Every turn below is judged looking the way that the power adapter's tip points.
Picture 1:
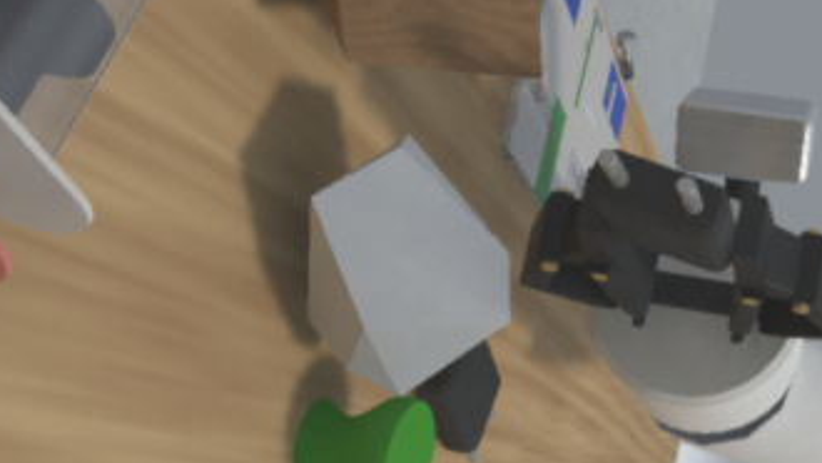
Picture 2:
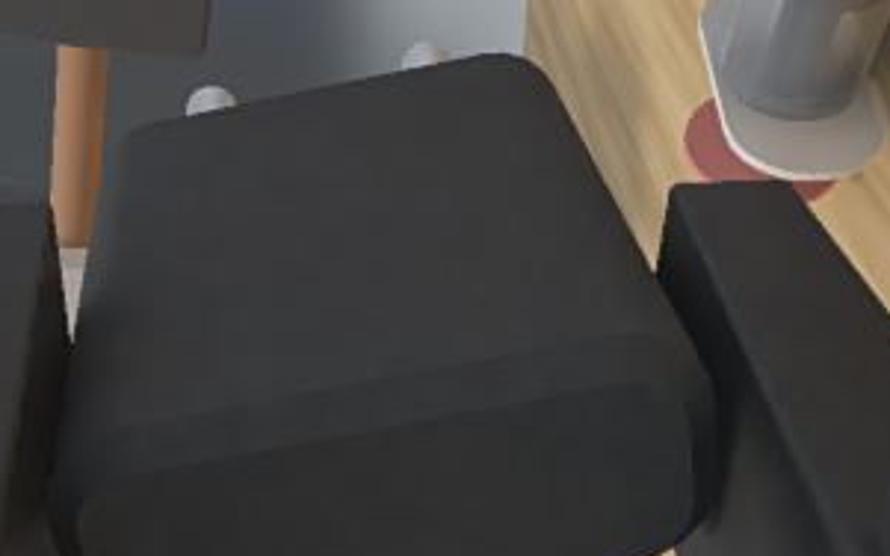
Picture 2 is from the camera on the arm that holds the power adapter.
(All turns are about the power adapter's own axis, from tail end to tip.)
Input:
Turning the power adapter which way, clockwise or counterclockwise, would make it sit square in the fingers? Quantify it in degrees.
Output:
Clockwise, 10 deg
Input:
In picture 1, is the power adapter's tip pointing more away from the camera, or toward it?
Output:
Toward
